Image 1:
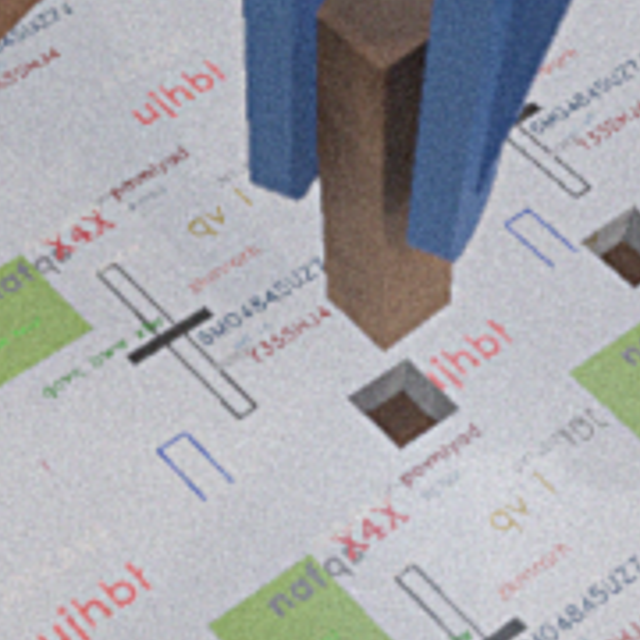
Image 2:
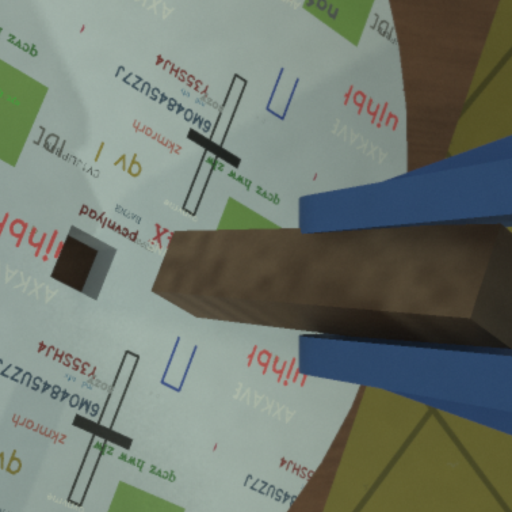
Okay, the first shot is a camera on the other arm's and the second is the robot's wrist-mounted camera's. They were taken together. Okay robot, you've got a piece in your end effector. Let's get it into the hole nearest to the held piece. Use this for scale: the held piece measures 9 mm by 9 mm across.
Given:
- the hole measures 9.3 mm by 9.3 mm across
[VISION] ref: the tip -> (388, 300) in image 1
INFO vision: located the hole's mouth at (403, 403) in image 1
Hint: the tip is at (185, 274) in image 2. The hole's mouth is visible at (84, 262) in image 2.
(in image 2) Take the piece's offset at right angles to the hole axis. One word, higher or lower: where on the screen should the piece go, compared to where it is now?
higher
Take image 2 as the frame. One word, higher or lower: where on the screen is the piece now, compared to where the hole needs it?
lower
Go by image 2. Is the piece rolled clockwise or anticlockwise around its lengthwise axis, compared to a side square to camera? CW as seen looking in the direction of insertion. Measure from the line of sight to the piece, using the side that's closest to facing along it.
Clockwise
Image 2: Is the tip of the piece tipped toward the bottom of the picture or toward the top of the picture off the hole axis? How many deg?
Up, 3 degrees
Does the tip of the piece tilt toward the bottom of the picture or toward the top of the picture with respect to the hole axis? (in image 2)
Up
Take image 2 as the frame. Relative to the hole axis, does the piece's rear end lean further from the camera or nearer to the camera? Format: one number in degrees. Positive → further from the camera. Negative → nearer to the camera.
6
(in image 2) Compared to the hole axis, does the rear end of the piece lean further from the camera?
Yes
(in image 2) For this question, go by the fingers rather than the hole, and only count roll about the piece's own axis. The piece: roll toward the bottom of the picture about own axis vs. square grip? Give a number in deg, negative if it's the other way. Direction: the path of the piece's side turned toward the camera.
-24
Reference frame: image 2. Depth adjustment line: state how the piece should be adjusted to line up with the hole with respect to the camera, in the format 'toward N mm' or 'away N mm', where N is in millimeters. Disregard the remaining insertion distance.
toward 3.9 mm
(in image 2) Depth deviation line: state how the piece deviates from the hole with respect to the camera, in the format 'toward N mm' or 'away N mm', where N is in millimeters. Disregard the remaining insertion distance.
away 3.9 mm
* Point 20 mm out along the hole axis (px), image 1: (422, 288)
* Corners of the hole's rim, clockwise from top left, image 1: (345, 397), (407, 356), (461, 408), (400, 451)
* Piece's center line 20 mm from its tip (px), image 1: (387, 175)
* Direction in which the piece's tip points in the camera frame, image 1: [0.07, 0.42, 0.91]
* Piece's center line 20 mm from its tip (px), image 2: (309, 281)
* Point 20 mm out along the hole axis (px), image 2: (155, 258)
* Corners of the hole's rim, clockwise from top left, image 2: (71, 224), (117, 249), (96, 300), (50, 276)
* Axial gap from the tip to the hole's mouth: 21.2 mm
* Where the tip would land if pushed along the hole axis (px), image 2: (105, 276)
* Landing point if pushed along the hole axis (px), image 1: (371, 421)
